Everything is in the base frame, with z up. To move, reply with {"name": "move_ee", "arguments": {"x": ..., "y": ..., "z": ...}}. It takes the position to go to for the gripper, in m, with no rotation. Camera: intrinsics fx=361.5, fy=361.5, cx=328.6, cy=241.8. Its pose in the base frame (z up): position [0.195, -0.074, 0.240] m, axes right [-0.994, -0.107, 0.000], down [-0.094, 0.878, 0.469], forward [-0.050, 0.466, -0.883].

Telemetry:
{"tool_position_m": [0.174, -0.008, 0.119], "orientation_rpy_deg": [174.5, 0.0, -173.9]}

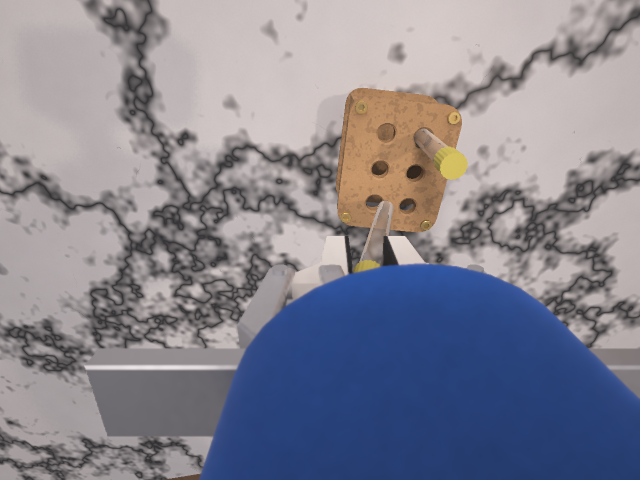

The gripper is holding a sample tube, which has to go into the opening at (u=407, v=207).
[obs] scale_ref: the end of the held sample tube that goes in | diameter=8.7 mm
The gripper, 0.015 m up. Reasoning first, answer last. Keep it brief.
Now at [0.174, -0.008, 0.119]
Move by [0.000, 0.000, 0.015]
x: 0.174 + 0.000 = 0.174
y: -0.008 + 0.000 = -0.008
z: 0.119 + 0.015 = 0.134
=> {"name": "move_ee", "arguments": {"x": 0.174, "y": -0.008, "z": 0.134}}
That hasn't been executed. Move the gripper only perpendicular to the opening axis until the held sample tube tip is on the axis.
{"name": "move_ee", "arguments": {"x": 0.161, "y": -0.008, "z": 0.119}}
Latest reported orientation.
[174.5, 0.0, -173.9]
